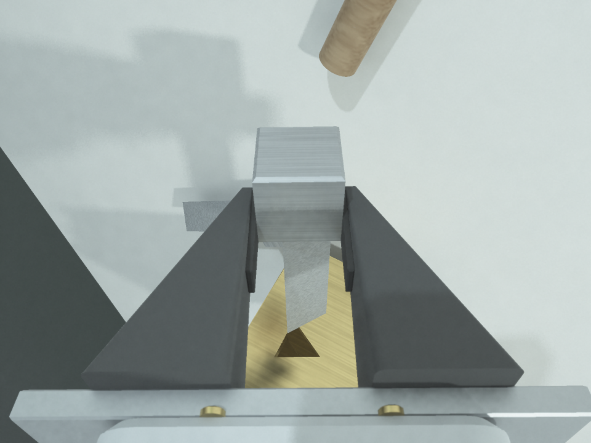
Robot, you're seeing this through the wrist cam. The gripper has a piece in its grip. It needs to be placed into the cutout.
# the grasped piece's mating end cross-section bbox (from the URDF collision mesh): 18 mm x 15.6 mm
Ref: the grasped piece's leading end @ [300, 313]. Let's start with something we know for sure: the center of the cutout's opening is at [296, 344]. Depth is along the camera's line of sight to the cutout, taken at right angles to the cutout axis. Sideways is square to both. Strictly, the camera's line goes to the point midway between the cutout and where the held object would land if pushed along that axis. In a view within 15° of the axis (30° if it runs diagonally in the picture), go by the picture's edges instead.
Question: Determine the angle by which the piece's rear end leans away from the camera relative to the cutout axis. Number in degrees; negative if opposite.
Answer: 1
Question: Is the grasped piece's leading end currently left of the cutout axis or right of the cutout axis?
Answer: left
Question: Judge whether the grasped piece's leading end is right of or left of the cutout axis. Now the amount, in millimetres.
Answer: 3.2 mm left
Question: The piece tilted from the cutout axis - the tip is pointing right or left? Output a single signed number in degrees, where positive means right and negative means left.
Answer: 12
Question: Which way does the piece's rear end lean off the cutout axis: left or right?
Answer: left
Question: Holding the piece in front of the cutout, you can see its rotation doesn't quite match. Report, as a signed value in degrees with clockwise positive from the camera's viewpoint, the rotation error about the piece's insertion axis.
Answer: -25 degrees
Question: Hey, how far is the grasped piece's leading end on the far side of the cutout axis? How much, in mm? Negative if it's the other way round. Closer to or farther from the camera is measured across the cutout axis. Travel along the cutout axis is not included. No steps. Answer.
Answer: -1.6
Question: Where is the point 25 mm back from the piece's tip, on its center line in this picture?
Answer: [299, 276]
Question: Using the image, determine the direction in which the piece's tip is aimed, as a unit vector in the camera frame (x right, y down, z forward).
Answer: [0.02, 0.69, 0.72]
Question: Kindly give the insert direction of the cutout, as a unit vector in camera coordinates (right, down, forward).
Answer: [-0.17, 0.62, 0.76]
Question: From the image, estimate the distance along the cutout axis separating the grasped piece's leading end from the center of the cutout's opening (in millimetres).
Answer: 30.0
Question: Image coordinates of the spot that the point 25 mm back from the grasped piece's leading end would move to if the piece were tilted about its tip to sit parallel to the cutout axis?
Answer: [312, 281]
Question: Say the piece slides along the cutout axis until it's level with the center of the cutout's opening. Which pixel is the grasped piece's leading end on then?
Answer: [288, 344]
